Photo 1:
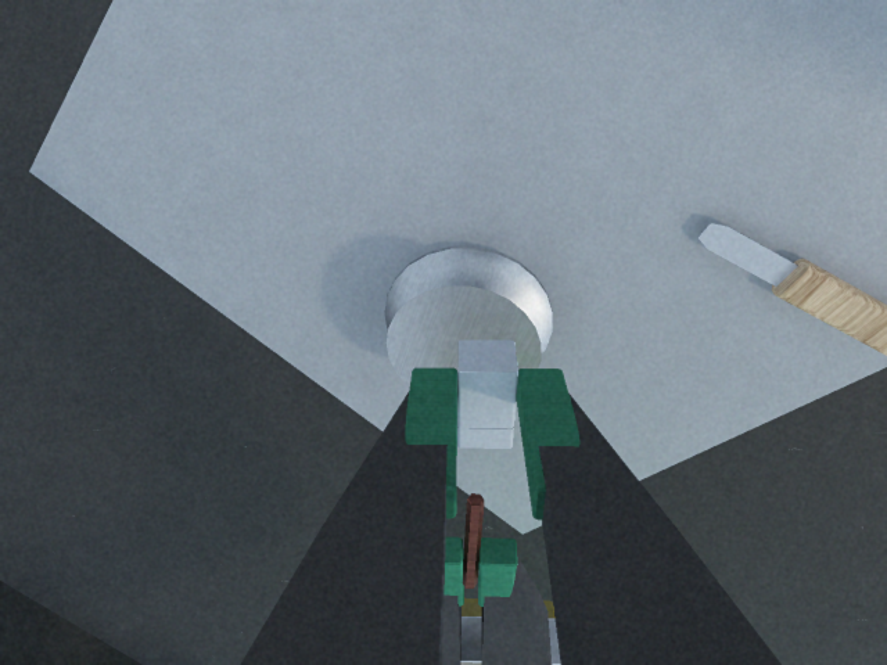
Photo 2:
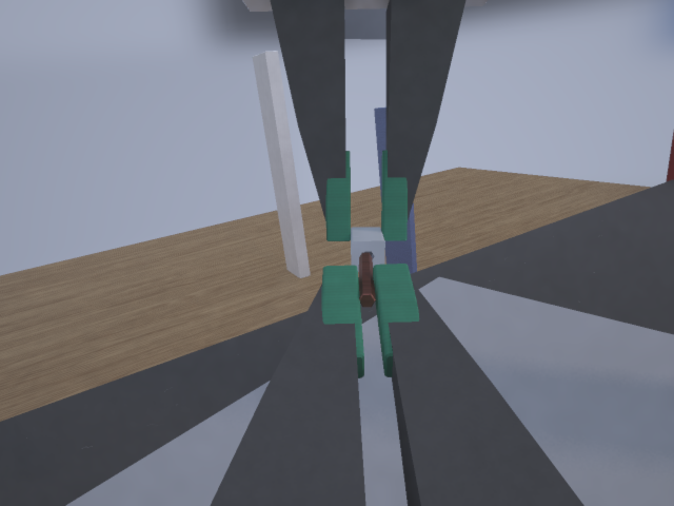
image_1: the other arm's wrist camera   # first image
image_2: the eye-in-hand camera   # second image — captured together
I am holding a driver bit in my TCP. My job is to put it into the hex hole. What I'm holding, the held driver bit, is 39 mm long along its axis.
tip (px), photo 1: (475, 498)
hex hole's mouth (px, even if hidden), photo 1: (484, 430)
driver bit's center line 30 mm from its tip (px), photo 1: (470, 565)
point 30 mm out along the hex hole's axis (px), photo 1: (481, 506)
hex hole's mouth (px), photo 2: (368, 256)
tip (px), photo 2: (365, 257)
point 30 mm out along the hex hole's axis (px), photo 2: (372, 283)
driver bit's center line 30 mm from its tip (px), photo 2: (366, 288)
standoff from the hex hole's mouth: 20 mm
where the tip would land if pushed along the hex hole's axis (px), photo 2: (363, 242)
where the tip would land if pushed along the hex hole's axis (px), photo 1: (477, 446)
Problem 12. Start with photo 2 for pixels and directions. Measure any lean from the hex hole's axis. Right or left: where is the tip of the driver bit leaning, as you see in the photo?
right
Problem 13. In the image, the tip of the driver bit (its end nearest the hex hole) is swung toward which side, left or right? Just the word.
right
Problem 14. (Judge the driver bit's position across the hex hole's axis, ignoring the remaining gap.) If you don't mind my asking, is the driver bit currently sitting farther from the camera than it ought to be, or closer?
closer
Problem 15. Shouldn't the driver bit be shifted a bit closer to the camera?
No
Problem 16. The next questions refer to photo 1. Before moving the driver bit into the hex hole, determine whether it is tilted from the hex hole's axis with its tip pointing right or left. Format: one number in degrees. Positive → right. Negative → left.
2
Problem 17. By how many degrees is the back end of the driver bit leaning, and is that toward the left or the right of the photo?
2°, toward the left.
